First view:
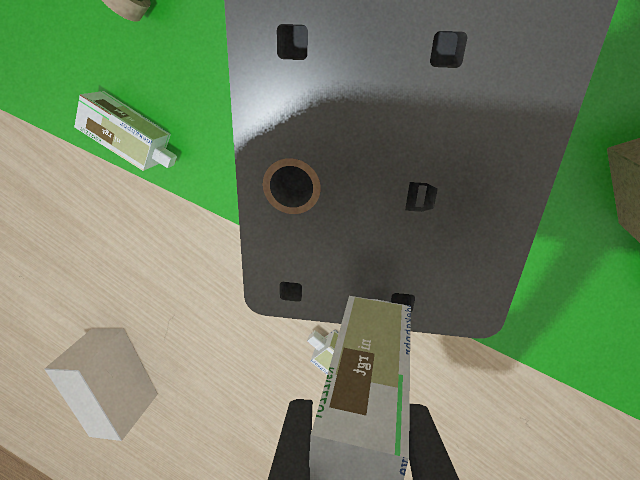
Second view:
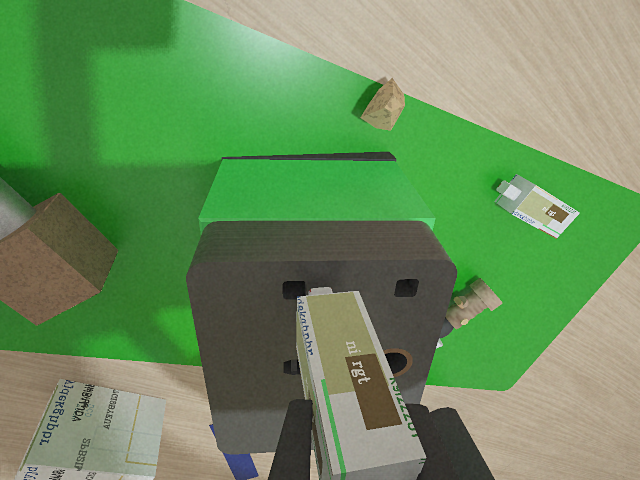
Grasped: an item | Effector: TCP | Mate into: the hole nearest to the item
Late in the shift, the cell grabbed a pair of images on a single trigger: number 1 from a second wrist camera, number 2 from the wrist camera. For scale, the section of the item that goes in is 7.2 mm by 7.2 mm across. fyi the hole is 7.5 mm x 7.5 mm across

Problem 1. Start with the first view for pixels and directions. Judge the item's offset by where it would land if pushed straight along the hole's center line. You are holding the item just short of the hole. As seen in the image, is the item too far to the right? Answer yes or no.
No
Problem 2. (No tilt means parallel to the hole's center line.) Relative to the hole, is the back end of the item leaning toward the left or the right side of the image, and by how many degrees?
Toward the left side, 6 degrees
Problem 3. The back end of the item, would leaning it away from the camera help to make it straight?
Yes
